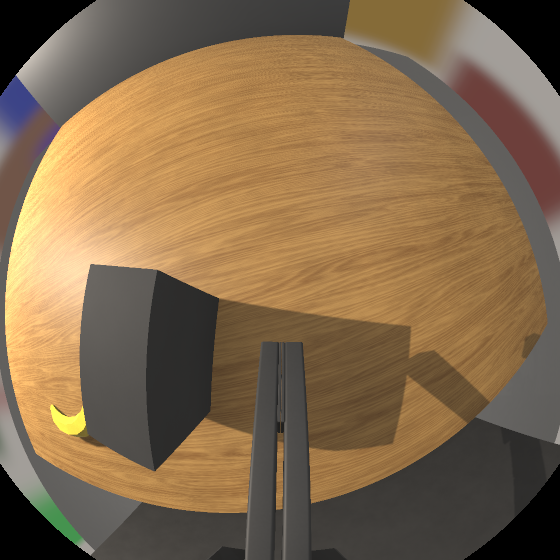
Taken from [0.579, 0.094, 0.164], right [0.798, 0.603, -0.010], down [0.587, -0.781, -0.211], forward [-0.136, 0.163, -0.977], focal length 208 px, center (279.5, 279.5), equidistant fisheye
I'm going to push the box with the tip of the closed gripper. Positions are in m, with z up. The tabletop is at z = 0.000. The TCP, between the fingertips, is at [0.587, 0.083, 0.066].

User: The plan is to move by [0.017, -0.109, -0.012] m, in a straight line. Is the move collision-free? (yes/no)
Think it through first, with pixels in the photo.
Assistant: Path of the gripper's tip: [281, 353] to [202, 480]
Height above the table: 0.066 m to 0.054 m
Nothing is in the way.
Answer: yes

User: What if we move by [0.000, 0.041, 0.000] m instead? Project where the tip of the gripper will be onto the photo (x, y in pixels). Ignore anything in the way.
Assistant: [332, 284]

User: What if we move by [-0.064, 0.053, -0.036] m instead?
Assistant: [255, 228]

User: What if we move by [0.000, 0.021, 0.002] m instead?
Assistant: [308, 318]

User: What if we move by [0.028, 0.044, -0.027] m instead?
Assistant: [359, 315]
